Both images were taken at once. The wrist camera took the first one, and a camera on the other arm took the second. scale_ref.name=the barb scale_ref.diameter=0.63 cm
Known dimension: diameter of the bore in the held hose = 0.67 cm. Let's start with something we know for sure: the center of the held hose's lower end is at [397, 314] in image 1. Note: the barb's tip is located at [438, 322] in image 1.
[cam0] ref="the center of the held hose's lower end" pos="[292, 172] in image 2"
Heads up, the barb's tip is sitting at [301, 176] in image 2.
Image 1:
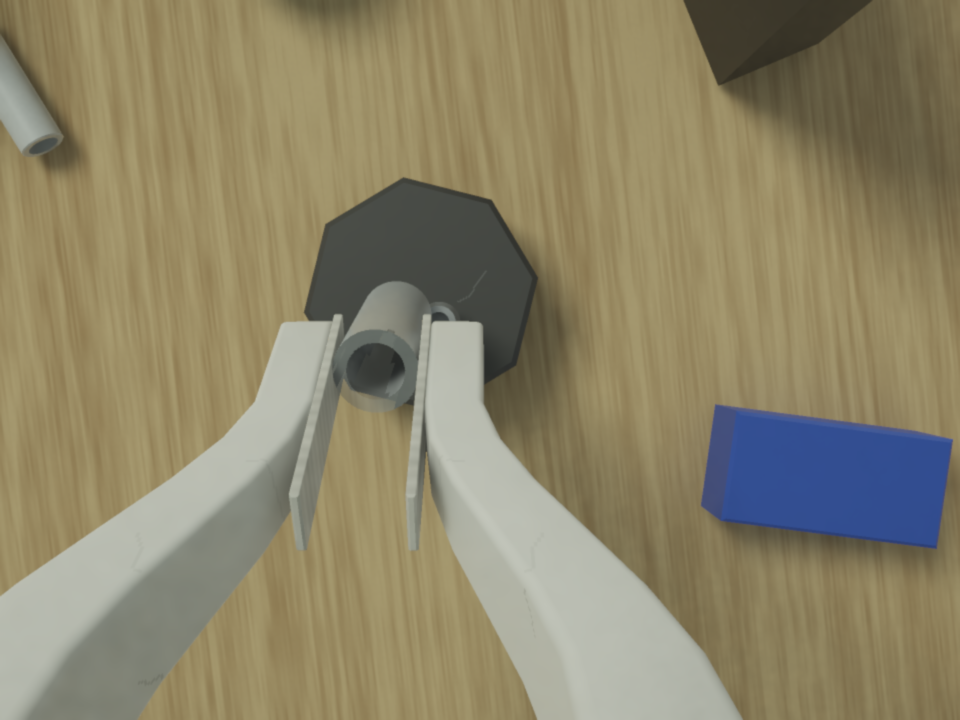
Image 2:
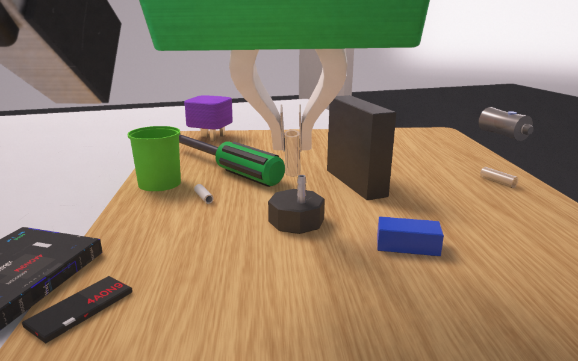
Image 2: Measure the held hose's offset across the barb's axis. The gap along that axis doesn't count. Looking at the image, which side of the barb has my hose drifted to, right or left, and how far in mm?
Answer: Left, 5.9 mm
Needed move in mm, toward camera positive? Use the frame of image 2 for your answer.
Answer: 1.2 mm
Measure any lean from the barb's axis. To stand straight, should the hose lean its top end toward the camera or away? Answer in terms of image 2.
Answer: away
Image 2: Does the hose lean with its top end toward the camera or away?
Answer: toward
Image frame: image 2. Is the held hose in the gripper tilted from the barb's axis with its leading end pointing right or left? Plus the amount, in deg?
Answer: Right, 1 degree
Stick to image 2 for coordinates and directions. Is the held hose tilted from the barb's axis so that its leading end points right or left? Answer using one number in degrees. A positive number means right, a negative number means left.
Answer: 1
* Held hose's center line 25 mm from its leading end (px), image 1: [379, 361]
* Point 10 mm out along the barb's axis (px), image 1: [437, 322]
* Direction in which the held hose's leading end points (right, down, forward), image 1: [0.00, -0.26, 0.96]
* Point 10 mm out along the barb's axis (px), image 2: [302, 161]
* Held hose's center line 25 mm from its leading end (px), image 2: [292, 139]
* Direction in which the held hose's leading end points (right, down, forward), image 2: [0.03, 0.82, 0.57]
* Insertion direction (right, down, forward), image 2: [0.00, 0.93, 0.36]
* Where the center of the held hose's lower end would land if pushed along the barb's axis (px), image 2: [292, 175]
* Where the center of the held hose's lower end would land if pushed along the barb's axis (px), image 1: [398, 315]
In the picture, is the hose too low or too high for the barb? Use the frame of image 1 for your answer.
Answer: It's too high in the picture.
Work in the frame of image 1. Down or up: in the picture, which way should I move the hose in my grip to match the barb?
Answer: down
